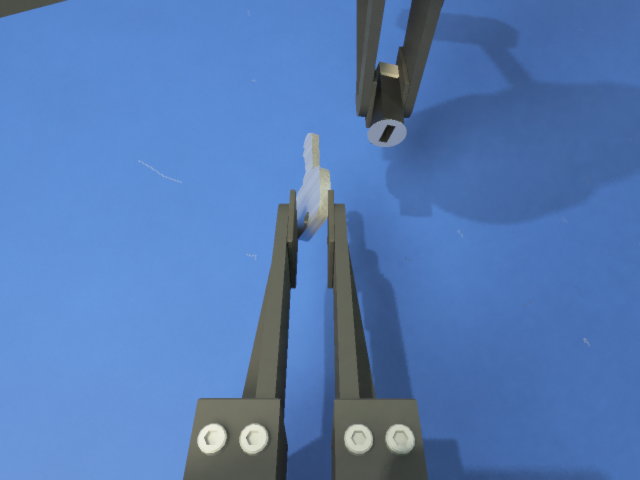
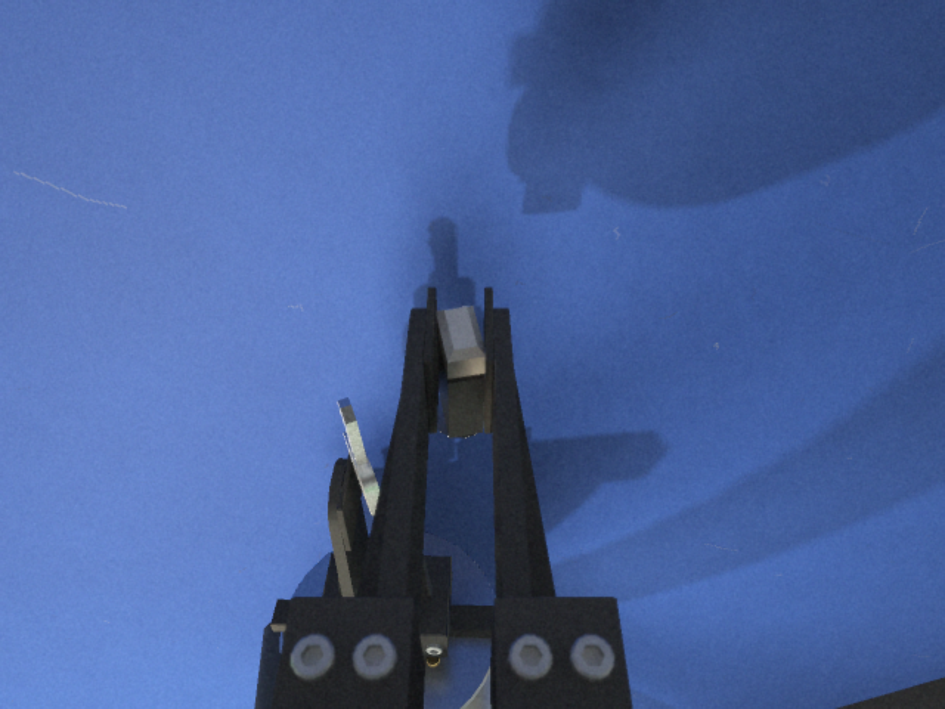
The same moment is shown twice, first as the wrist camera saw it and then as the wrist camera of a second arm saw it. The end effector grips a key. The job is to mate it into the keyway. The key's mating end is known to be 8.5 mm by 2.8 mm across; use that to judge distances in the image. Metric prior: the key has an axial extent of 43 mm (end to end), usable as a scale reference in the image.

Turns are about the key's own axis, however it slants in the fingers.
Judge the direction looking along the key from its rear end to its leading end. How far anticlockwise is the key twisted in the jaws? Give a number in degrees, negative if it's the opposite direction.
-25

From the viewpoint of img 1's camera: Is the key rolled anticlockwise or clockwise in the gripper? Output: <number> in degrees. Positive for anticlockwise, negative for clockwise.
-25
